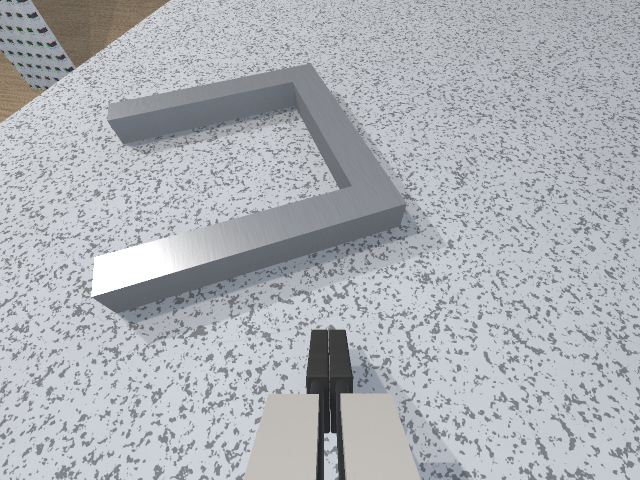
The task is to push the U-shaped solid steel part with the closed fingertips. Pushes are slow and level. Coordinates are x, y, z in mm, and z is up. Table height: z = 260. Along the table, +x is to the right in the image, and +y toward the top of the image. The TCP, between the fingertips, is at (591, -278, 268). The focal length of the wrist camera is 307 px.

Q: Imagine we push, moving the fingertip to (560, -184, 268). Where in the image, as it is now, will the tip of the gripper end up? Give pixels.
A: (276, 195)

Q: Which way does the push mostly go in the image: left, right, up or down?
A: up

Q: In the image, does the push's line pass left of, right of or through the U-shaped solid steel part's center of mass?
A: Through it

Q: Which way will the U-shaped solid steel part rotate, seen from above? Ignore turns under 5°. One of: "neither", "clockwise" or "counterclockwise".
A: neither
